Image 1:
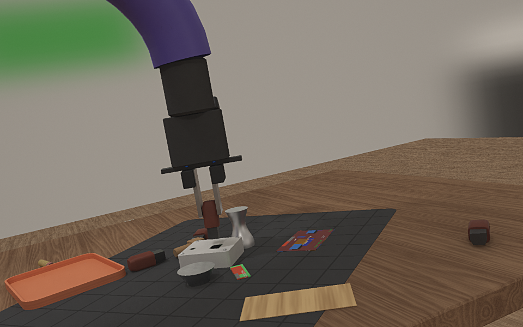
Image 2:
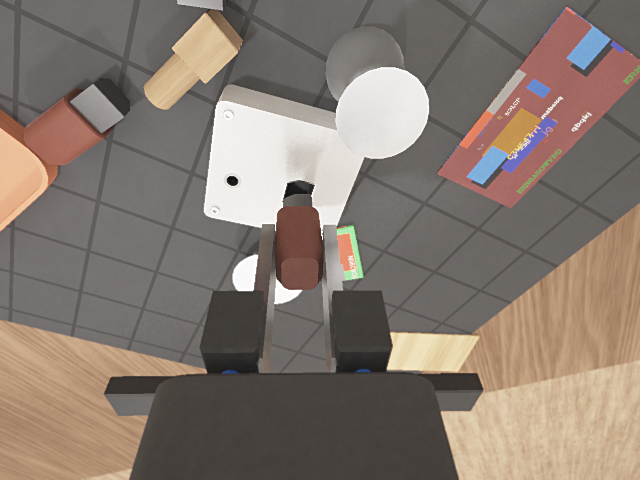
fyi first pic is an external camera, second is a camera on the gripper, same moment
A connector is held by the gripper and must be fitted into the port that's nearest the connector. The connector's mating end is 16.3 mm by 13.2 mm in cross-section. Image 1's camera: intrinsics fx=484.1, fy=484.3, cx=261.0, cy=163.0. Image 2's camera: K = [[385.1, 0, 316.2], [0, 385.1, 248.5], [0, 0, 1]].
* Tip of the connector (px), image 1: [214, 238]
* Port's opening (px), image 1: [215, 246]
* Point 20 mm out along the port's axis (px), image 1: [213, 231]
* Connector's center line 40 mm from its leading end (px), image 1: [209, 207]
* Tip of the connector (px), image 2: [297, 209]
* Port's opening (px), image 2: [297, 195]
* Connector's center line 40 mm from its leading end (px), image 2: [299, 261]
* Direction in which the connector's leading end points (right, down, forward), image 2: [-0.06, -0.60, 0.80]
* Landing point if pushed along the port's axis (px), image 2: [297, 195]
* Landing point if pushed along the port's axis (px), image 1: [215, 246]

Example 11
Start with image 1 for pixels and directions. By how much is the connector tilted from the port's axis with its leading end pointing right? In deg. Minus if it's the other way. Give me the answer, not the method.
-2

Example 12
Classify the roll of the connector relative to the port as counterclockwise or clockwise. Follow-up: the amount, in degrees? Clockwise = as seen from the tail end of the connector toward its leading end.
Counterclockwise, 15°

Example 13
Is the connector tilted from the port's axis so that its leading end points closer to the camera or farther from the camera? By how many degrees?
Closer, 4°

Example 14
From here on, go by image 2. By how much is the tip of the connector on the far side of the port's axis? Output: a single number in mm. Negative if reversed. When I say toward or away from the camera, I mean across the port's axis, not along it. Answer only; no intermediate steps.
+0.1
